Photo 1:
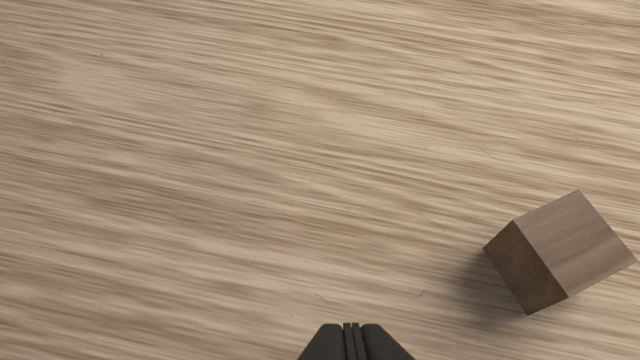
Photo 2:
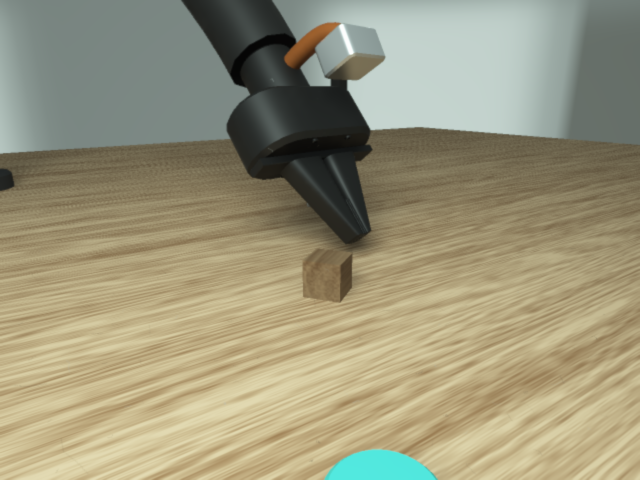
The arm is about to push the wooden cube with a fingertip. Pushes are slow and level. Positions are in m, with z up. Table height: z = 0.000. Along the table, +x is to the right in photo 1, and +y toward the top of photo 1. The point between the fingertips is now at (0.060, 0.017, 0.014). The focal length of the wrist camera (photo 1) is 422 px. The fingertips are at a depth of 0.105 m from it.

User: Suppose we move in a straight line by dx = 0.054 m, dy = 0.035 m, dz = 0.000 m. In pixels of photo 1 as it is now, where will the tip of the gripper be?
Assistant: (532, 222)

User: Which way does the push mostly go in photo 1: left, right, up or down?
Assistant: right

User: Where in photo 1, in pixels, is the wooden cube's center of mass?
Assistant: (552, 254)

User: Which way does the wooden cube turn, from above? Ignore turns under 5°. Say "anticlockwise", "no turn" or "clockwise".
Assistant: clockwise

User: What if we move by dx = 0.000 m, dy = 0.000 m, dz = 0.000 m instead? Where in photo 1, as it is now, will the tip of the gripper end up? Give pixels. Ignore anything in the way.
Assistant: (349, 352)
